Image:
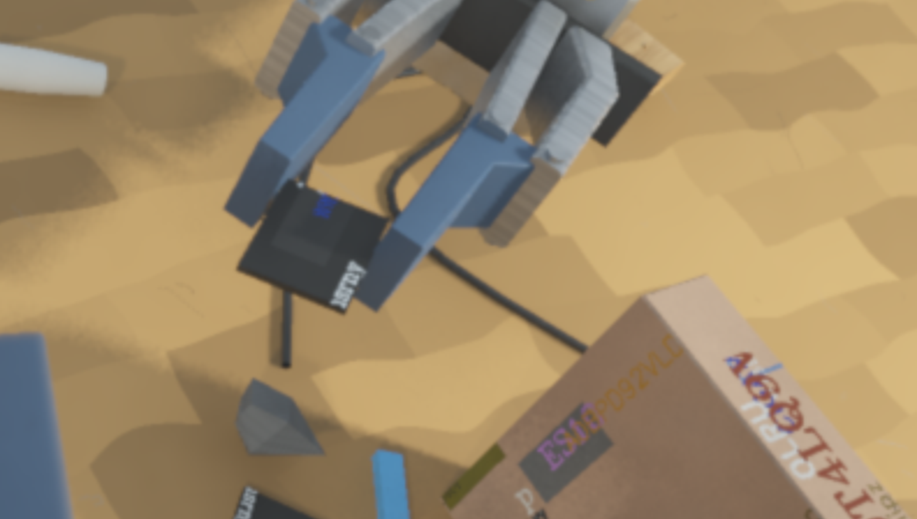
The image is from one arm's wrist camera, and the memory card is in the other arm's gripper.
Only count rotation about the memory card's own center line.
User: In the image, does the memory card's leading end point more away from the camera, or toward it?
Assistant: Toward
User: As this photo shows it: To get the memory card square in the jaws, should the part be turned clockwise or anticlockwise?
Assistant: Clockwise
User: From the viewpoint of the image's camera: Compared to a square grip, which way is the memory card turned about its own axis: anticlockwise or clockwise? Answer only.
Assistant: Anticlockwise
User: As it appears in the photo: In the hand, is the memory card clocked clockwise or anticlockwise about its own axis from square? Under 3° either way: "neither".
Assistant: Anticlockwise
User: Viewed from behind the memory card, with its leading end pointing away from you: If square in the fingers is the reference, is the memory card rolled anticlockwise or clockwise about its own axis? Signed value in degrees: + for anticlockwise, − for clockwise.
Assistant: -9
